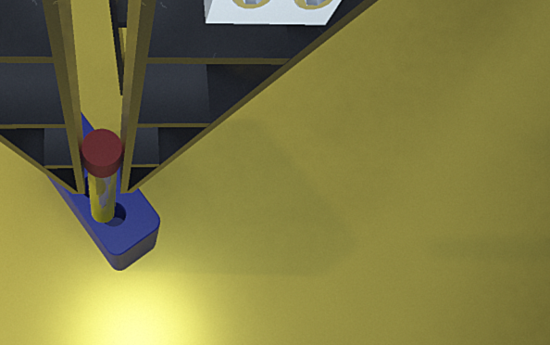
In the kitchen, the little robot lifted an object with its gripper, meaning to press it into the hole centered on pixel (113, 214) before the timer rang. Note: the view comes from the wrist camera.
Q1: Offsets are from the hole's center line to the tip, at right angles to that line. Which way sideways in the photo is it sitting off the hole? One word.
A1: left
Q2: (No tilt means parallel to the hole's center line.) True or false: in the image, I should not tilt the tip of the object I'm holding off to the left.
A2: True
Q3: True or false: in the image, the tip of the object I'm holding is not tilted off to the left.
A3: False
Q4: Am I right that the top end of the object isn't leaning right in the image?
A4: No
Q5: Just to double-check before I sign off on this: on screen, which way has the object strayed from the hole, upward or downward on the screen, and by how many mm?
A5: Downward, 5.3 mm
